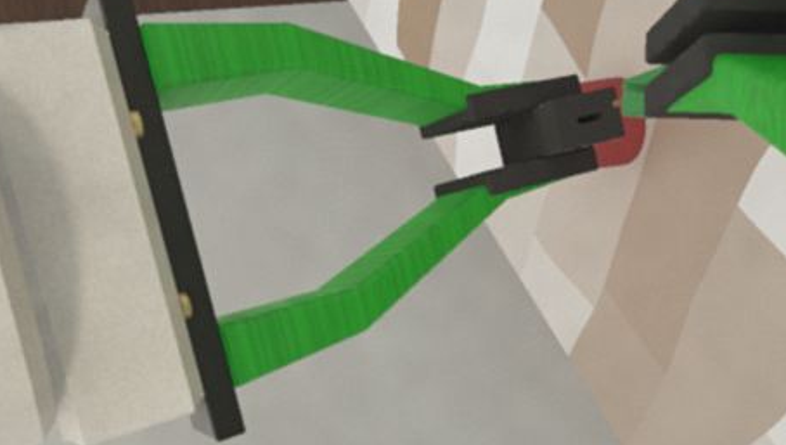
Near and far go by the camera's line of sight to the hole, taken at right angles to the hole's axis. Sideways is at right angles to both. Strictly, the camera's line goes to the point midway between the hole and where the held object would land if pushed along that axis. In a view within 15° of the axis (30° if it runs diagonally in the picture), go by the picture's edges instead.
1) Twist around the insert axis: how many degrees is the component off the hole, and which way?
16°, clockwise

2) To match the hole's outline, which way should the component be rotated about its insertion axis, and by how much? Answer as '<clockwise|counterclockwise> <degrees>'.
counterclockwise 16
